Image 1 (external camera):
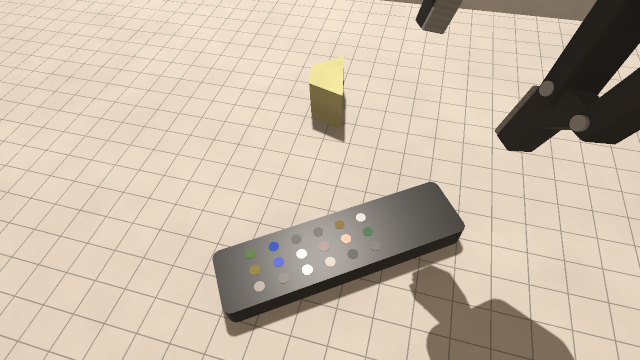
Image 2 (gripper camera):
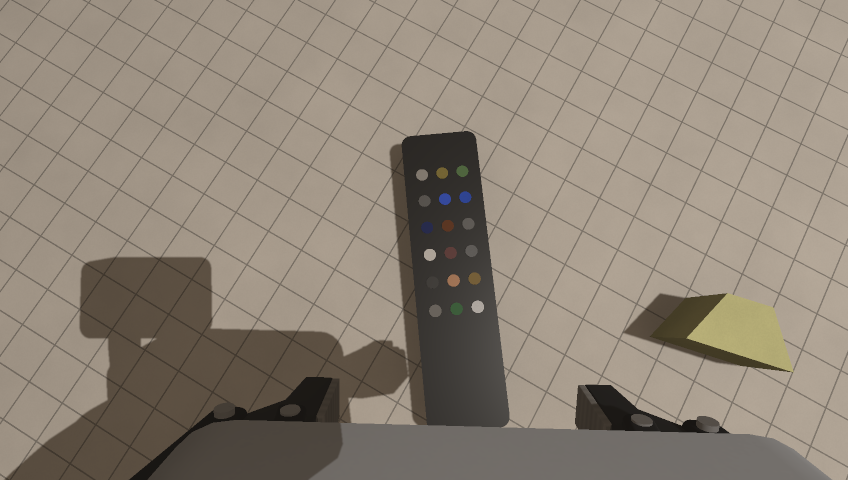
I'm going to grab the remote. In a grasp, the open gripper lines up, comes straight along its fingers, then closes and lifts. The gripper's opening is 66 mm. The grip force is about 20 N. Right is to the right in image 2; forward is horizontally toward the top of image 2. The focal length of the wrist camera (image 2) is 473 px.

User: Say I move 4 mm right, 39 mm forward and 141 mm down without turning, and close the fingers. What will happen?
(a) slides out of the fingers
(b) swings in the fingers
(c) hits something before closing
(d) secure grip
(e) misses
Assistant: d

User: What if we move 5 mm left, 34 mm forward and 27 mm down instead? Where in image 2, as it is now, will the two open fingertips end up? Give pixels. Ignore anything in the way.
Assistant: [341, 284] and [530, 289]

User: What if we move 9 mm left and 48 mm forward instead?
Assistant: [316, 228] and [537, 234]

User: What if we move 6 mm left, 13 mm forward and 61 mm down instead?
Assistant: [353, 342] and [513, 346]

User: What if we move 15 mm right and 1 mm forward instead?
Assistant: [393, 394] and [629, 401]
